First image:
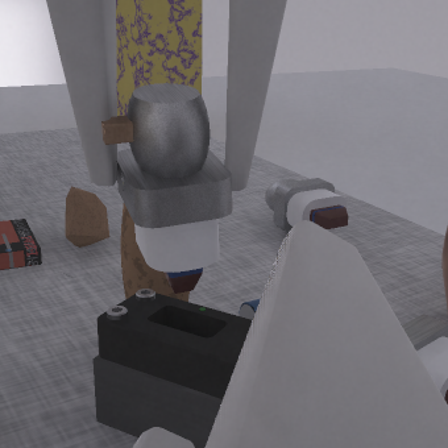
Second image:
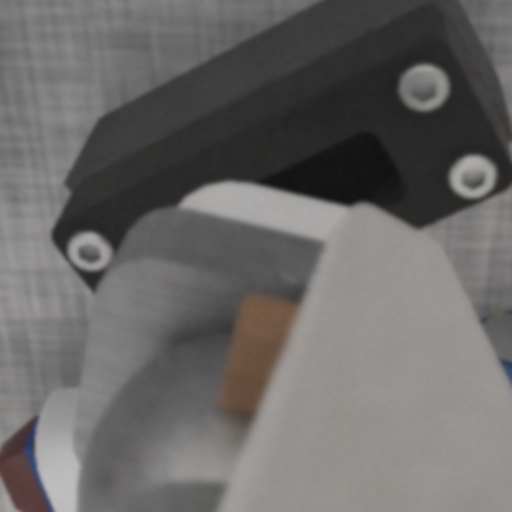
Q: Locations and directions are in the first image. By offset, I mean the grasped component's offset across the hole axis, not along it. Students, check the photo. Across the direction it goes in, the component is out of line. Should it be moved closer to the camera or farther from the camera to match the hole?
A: Farther

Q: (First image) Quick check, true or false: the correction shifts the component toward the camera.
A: False

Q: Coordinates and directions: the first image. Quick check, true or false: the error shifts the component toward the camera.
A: True

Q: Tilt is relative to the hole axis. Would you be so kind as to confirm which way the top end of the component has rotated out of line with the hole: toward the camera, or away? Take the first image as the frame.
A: Toward

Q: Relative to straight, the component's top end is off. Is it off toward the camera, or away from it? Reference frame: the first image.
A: toward

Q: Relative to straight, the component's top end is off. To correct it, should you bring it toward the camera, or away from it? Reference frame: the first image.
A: away

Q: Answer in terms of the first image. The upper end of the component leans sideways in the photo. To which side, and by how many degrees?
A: Left, 3°

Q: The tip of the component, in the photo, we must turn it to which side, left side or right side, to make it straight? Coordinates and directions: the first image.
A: left

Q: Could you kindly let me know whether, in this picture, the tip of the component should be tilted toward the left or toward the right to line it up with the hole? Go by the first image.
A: The tip should be tilted toward the left.

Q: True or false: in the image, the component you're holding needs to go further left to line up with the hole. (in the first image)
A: False

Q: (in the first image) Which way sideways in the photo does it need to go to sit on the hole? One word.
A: right

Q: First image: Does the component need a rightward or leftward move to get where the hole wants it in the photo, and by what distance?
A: Rightward, 2.6 mm

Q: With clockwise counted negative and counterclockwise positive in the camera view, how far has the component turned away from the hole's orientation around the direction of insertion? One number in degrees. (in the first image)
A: -42°

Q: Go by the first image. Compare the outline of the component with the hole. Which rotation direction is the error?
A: Clockwise

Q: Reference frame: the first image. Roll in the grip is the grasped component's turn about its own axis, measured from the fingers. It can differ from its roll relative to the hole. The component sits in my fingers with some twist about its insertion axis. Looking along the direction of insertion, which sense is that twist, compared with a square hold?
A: Counterclockwise
